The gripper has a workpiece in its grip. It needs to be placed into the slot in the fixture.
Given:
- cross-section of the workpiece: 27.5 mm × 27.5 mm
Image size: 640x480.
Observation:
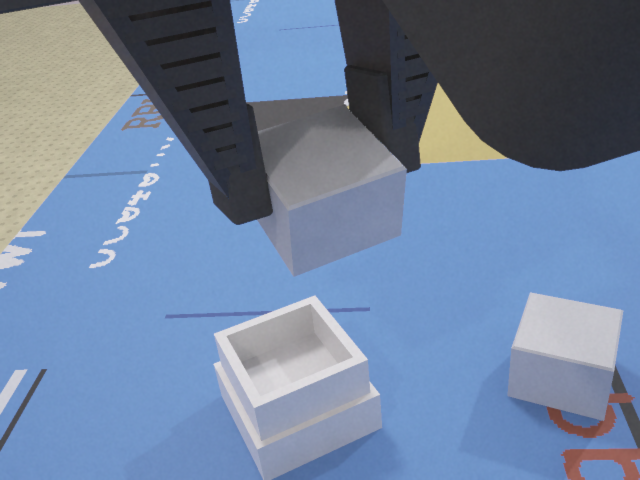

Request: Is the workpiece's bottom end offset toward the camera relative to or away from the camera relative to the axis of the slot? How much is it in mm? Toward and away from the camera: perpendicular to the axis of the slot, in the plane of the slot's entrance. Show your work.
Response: Lower end at (321, 220), slot at (287, 346)
Gap along the axis ≈ 46.4 mm
Pushed straight in, it lands at (337, 362)
Its miss has a component of 23.1 px toward the camera
Scale that way ≈ 2.42 px/mm
Offset = 23.1 / 2.42 = 9.5 mm
So: Toward, 9.5 mm
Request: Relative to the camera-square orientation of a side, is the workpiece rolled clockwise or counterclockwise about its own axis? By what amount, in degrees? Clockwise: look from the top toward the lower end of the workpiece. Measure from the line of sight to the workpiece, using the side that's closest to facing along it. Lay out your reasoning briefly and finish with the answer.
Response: Across its lower end, its midline runs from (271, 239) to (369, 203)
Square to the camera, that would run from (266, 222) to (376, 218)
So it's rolled about 25° counterclockwise
So: Counterclockwise, 25°
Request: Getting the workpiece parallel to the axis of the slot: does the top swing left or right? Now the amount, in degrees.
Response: Left, 3°
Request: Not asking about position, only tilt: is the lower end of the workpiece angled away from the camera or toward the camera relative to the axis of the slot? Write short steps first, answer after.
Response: If it were straight, the workpiece would be seen about 59° from end-on
It's seen about 47° from end-on
Its top leans 59 - 47 = 12° toward the camera, so its lower end points away from the camera
So: Away
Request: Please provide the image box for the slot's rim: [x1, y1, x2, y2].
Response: [226, 303, 353, 396]
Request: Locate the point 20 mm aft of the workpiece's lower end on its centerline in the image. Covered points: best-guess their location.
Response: (319, 154)
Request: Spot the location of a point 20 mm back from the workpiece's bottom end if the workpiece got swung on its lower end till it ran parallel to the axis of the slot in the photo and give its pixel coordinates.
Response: (312, 144)
